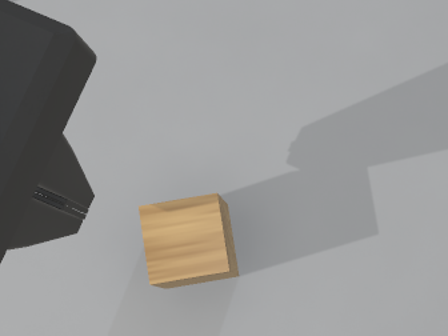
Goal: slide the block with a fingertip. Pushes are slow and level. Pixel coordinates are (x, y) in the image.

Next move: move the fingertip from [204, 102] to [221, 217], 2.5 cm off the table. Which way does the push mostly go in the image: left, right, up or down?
down

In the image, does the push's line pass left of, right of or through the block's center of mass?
Right of it

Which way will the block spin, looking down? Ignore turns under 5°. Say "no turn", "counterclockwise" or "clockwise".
clockwise
